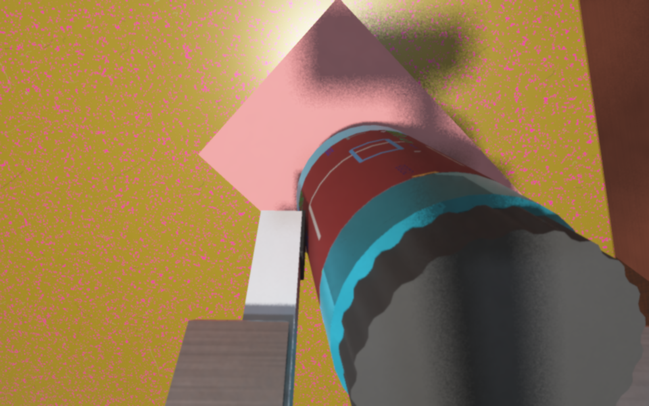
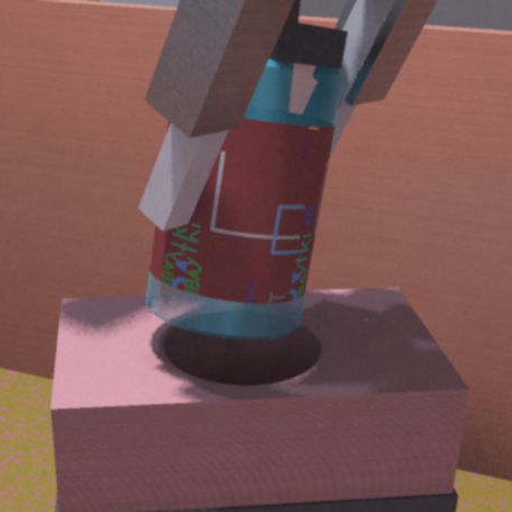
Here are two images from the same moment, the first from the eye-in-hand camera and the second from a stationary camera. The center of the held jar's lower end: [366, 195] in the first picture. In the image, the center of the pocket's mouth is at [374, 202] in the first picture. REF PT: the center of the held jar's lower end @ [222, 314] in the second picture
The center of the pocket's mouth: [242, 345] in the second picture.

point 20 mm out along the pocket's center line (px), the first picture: [376, 218]
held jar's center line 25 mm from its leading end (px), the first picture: [383, 217]
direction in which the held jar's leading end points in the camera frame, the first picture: [-0.14, -0.31, 0.94]
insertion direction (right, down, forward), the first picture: [0.06, -0.31, 0.95]
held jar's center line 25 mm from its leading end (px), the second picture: [232, 248]
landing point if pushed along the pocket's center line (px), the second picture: [221, 343]
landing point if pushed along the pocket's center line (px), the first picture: [365, 187]
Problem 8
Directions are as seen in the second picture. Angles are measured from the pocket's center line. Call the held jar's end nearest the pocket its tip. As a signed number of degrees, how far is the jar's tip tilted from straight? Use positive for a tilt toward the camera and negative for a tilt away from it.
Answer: +9°
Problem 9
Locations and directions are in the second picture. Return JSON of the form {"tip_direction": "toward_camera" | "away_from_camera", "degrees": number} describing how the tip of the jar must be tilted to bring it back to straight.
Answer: {"tip_direction": "away_from_camera", "degrees": 9}
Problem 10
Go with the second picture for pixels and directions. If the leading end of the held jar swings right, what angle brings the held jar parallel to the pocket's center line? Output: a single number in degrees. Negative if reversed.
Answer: 7
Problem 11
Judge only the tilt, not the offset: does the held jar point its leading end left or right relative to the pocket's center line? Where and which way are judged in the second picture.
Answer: left
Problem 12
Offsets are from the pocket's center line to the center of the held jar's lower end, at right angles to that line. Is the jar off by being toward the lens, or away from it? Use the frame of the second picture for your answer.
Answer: Away from the lens, 0.9 mm.
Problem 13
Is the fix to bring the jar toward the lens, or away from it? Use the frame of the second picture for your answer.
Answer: Toward the lens, 0.9 mm.
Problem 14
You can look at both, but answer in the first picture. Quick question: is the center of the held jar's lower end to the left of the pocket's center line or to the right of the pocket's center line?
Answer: left
